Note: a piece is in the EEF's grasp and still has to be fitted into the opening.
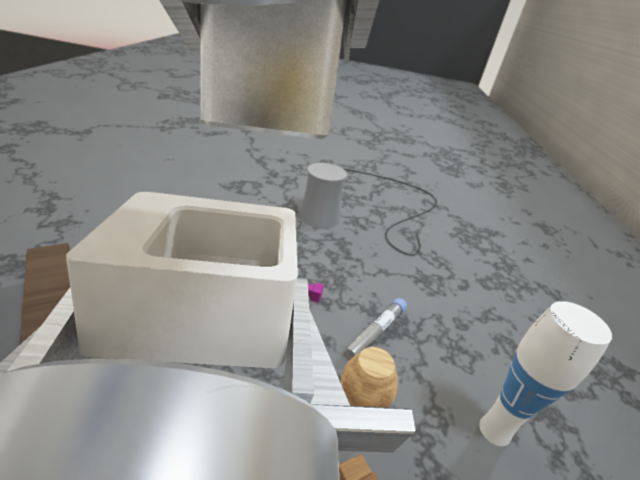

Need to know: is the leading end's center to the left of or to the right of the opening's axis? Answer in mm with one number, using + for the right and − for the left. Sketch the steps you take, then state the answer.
Leading end at (269, 126), opening at (222, 232)
Gap along the axis ≈ 29.9 mm
Pushed straight in, it lands at (260, 219)
Its miss has a component of 36.7 px to the right
Scale that way ≈ 3.28 px/mm
Offset = 36.7 / 3.28 = 11.2 mm
Answer: +11.2
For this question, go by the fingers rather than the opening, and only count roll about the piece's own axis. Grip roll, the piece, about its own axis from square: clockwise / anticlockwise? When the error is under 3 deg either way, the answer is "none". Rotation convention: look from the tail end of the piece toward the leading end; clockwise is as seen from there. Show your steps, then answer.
Across its leading end, its midline runs from (215, 120) to (321, 132)
Square in the fingers, that would run from (215, 120) to (322, 133)
So it's rolled about 1° anticlockwise
Answer: none
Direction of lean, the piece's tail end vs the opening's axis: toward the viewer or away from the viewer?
away
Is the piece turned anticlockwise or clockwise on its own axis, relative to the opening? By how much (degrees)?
clockwise, 2 deg
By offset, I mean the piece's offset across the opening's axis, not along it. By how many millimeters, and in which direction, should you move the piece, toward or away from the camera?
12.2 mm toward the camera
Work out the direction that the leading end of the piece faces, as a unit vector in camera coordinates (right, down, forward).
[-0.12, 0.92, 0.37]
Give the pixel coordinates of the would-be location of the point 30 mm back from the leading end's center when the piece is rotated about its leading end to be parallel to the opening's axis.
(280, 10)
